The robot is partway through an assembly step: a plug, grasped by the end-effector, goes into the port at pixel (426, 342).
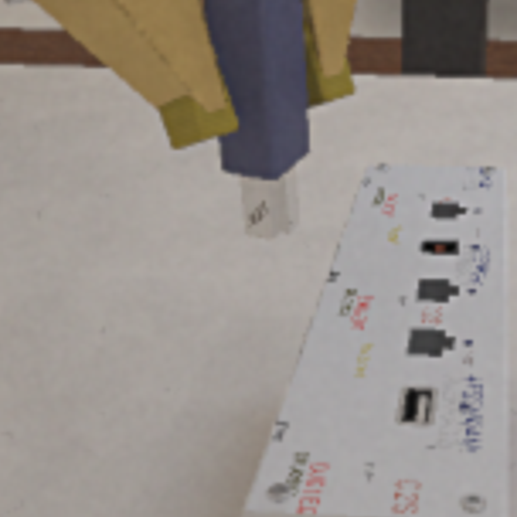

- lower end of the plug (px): (272, 226)
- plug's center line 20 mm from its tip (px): (264, 139)
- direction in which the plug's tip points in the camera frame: [0.01, 0.83, 0.56]
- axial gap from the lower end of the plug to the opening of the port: 18.5 mm
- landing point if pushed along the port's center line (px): (276, 304)
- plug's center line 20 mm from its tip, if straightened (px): (267, 135)

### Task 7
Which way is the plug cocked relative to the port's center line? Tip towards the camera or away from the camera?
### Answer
away

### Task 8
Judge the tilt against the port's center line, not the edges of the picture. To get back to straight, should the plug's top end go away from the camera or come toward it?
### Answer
Away

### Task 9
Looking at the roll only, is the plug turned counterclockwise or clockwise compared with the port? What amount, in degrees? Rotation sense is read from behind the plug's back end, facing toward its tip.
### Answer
Hard to tell from this view: somewhere between 43° clockwise and 13° clockwise. I'd look again from closer, or from another side.

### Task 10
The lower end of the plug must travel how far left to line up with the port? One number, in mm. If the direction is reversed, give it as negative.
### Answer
-31.9

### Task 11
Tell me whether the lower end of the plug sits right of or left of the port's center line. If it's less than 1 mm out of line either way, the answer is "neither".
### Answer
left

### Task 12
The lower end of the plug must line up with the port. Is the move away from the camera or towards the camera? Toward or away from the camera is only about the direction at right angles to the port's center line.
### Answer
towards

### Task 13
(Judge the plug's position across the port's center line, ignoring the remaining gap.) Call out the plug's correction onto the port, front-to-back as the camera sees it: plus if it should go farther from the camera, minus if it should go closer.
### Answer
-19.8 mm
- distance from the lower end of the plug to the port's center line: 37.6 mm
